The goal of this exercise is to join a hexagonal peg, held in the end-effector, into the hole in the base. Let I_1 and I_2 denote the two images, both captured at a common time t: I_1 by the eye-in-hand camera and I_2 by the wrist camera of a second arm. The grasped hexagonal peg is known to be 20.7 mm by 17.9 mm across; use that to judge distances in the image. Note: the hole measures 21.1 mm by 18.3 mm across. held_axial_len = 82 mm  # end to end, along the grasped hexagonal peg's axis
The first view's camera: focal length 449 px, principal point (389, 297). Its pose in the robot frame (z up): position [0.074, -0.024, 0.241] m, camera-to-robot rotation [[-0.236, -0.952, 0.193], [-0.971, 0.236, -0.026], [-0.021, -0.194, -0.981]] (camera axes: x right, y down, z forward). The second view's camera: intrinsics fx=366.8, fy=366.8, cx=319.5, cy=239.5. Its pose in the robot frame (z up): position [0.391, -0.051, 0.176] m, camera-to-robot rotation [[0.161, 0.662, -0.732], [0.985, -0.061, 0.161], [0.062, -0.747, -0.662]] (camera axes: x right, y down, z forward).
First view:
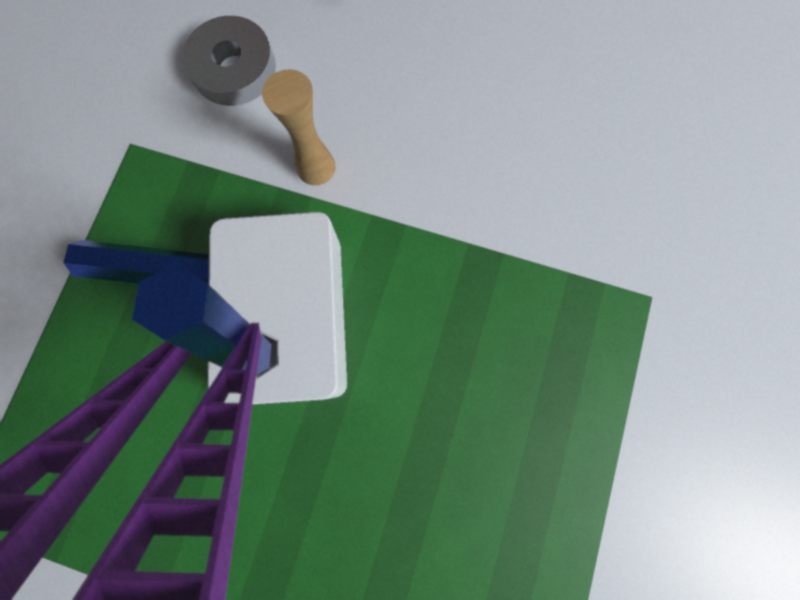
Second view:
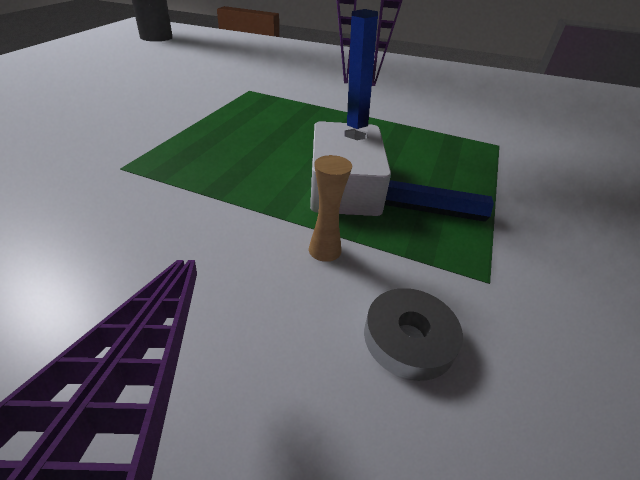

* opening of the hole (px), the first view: (256, 353)
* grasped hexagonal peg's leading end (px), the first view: (249, 355)
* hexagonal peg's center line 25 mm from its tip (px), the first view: (233, 344)
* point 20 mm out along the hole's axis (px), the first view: (241, 349)
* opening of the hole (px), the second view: (356, 134)
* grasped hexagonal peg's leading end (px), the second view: (357, 122)
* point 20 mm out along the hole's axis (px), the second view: (359, 111)
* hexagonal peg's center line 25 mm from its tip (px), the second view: (359, 94)
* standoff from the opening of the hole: 9.6 mm
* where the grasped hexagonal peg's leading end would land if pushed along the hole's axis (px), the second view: (356, 133)
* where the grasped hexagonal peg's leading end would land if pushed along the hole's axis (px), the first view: (256, 357)

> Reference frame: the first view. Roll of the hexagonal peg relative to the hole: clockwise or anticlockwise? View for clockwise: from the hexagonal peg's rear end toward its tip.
clockwise

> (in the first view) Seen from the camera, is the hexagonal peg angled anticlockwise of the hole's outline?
No

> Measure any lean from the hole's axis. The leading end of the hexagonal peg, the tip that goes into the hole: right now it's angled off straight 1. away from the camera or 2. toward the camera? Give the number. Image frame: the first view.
1

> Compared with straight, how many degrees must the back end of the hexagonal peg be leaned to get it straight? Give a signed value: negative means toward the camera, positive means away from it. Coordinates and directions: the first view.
+3°

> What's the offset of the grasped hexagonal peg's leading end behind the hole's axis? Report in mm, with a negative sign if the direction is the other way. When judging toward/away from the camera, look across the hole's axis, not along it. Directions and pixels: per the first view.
-0.4

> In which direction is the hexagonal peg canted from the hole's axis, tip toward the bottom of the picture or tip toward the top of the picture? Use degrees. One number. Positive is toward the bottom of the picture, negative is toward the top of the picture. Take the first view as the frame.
7

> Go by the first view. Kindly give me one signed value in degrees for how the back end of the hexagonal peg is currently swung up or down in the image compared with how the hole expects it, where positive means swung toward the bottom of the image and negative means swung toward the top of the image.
-7°

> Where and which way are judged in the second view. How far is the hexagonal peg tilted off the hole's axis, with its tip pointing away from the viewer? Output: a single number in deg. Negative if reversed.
6

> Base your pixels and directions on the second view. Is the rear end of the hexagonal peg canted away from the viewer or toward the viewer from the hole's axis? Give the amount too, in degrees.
6 degrees toward
